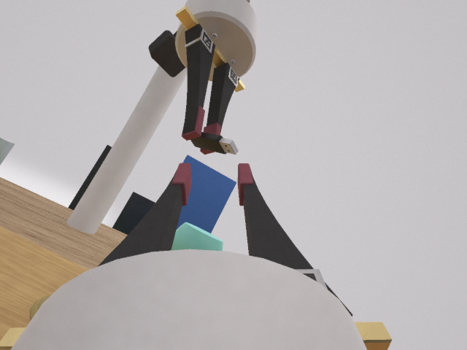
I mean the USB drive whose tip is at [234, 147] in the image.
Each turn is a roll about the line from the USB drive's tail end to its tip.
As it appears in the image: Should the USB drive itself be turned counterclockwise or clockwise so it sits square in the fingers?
counterclockwise
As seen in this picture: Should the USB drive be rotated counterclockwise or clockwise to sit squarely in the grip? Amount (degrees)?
15.7 degrees counterclockwise
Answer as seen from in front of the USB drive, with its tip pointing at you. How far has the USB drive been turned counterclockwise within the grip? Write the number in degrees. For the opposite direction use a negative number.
-15.7
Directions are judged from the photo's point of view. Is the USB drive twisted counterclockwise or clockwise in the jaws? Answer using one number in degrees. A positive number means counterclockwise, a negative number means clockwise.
-15.7
